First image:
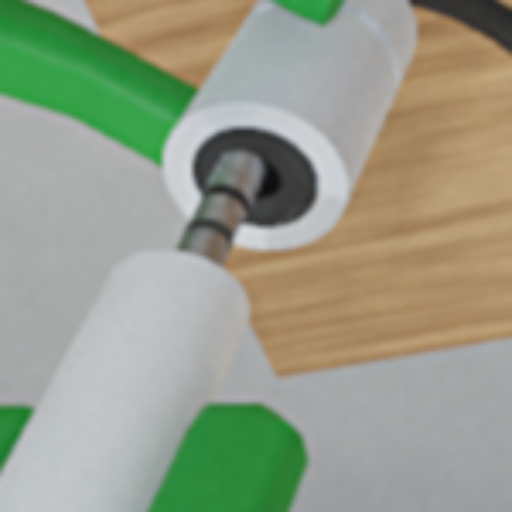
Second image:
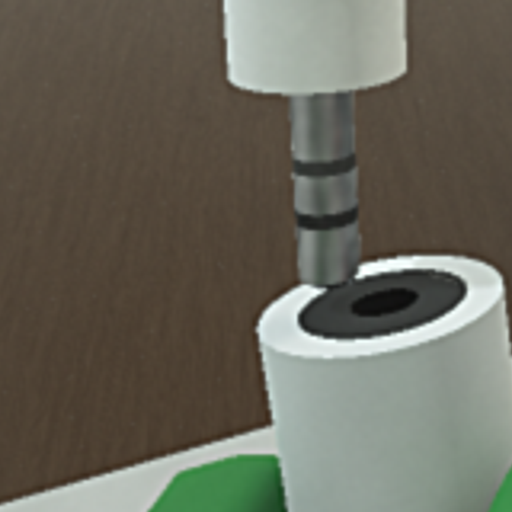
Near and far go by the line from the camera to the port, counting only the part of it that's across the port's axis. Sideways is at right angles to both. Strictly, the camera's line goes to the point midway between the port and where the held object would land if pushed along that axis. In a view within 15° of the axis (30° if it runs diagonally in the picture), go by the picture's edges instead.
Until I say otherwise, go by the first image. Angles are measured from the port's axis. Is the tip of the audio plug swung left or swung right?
It's swung left.

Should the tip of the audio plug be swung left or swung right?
It should be swung right.

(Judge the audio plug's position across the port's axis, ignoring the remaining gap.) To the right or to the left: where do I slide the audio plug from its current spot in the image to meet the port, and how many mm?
To the right, 1 mm

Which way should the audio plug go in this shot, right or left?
It should go right.

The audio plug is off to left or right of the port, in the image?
Left

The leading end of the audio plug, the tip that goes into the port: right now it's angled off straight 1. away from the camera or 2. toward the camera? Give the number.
2

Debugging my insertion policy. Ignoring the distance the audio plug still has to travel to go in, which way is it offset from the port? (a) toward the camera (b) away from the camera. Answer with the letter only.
a

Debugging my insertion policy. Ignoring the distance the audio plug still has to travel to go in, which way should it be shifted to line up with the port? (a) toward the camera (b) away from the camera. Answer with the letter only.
b
